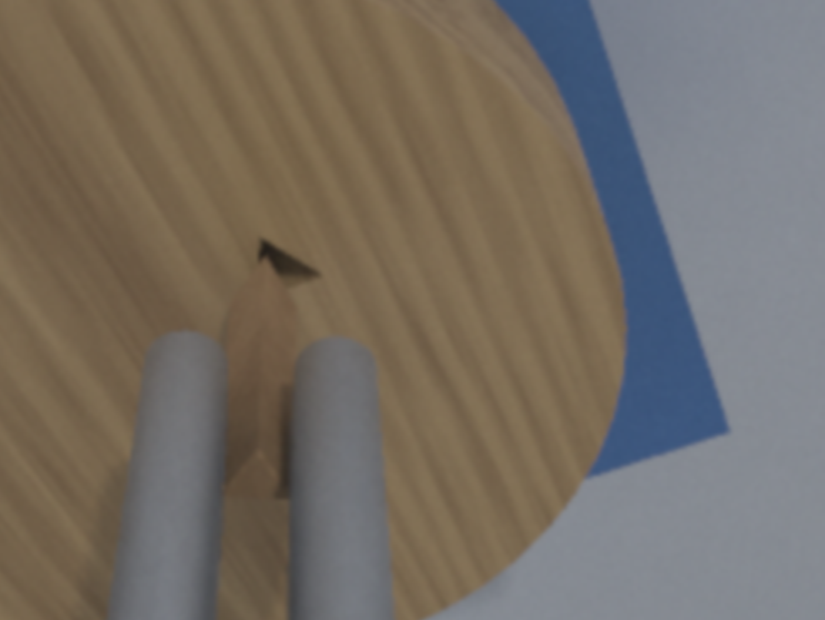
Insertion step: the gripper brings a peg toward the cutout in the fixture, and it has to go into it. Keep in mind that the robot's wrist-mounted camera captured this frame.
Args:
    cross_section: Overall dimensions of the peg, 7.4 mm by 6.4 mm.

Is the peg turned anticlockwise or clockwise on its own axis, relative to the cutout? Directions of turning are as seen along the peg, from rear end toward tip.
Clockwise

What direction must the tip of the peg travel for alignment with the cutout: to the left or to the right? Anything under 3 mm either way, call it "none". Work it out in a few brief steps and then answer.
Tip at x=264, y=286, cutout at x=279, y=271
Gap along the axis ≈ 1.9 mm
Pushed straight in, it lands at x=264, y=277
Its miss has a component of 15.3 px to the left
Scale that way ≈ 9.01 px/mm
Offset = 15.3 / 9.01 = 1.7 mm
=> none

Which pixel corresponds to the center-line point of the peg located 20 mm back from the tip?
x=259, y=402

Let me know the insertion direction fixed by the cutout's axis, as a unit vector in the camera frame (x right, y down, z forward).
[-0.03, -0.64, 0.77]

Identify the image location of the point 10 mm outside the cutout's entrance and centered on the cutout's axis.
x=278, y=324
